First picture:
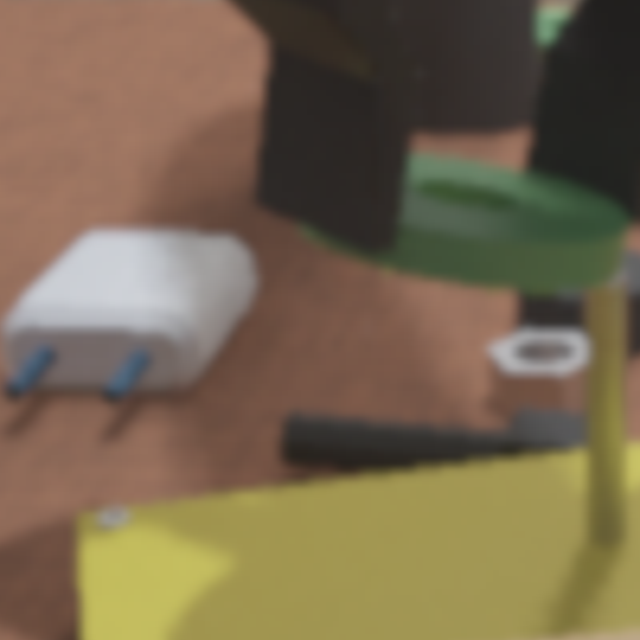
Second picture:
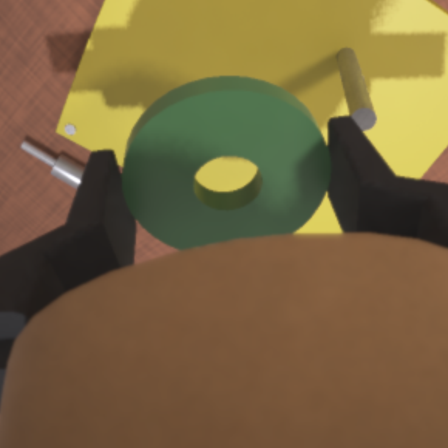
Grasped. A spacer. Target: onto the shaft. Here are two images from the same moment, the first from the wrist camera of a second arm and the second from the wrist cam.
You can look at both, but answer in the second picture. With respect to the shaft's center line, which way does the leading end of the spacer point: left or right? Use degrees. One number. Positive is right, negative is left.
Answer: -12

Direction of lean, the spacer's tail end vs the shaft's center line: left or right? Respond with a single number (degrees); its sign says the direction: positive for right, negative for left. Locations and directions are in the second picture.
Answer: 12
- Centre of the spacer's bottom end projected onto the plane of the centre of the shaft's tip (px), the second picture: [232, 132]
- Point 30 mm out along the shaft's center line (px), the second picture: [383, 195]

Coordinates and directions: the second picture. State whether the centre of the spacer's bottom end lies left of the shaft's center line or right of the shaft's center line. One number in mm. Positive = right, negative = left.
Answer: -32.3

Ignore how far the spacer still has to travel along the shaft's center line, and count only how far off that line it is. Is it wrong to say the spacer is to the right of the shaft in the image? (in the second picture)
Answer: Yes

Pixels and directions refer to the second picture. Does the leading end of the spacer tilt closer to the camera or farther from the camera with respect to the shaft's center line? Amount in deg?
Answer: 3° closer

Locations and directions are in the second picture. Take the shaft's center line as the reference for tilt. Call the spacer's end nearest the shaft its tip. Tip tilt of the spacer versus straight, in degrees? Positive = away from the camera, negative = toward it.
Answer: -3°
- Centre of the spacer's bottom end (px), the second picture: [225, 166]
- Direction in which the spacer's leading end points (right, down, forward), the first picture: [-0.18, 0.97, 0.15]
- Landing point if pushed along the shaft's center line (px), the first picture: [459, 344]
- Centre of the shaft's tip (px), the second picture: [363, 119]
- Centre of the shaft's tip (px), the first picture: [606, 276]
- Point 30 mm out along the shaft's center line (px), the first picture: [606, 80]

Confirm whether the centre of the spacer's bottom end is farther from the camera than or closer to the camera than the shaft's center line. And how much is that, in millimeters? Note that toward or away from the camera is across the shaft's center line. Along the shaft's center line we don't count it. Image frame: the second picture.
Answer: 2.8 mm farther
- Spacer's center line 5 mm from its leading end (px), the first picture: [464, 205]
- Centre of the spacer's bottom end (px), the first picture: [457, 241]
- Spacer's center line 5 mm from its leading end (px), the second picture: [227, 180]

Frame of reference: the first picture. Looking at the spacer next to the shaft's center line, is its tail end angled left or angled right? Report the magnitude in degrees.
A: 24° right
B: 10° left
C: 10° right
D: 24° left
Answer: C

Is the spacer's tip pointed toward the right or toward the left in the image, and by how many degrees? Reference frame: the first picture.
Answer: Toward the left, 10°
